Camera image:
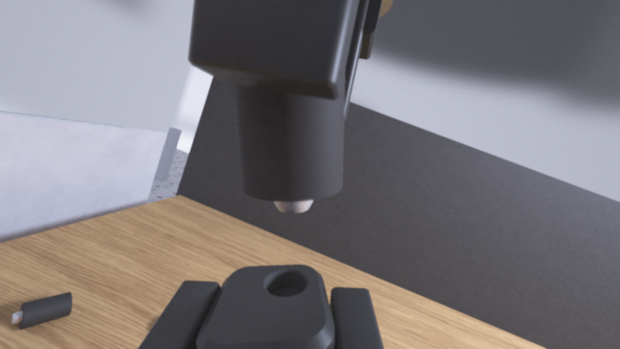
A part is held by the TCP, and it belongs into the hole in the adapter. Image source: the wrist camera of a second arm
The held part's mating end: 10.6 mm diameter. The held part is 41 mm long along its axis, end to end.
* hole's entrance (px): [286, 281]
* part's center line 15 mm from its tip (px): [292, 152]
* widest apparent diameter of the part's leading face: 32 px
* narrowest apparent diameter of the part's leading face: 11 px
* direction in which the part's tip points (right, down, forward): [0.01, 0.98, 0.22]
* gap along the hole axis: 22.3 mm

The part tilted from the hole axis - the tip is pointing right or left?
right

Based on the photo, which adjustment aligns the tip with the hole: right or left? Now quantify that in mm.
left, 2.1 mm

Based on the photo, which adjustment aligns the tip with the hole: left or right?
left

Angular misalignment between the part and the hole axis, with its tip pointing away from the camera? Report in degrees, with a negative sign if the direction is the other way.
+5

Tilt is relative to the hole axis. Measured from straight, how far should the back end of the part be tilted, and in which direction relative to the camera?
5°, away from the camera

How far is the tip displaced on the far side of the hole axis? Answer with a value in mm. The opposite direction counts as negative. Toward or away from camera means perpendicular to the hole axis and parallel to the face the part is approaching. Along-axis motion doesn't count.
-0.4
